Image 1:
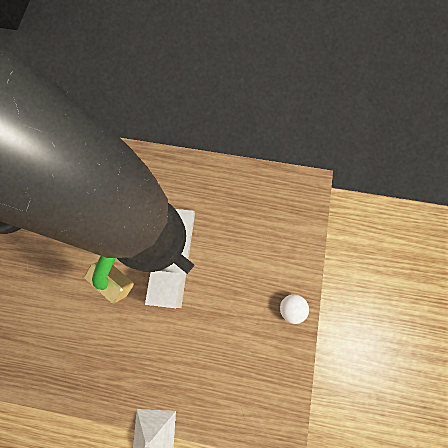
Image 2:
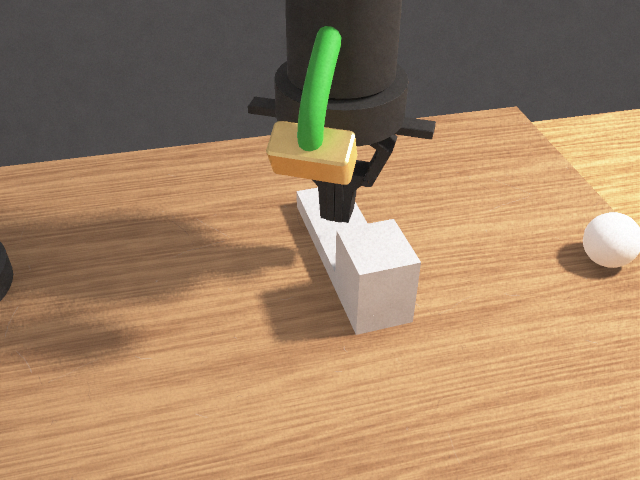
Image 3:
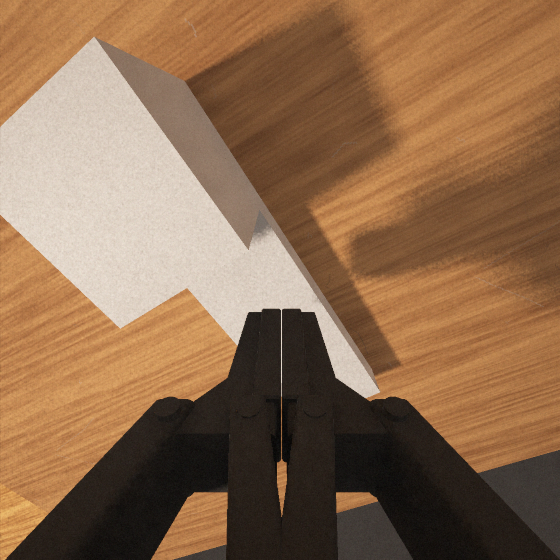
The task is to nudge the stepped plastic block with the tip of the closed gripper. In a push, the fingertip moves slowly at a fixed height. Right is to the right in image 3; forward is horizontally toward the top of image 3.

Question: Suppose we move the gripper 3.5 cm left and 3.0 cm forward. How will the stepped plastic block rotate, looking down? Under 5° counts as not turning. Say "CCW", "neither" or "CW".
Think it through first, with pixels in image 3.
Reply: The push goes from (281, 336) to (152, 247).
In image 3, it goes mostly left.
The center of mass is at (219, 255). Projected to the push's height, it's at (205, 284).
The push's line passes through the center of mass.
Pushing left, through the center of mass, slides it with almost no turn.
Answer: neither
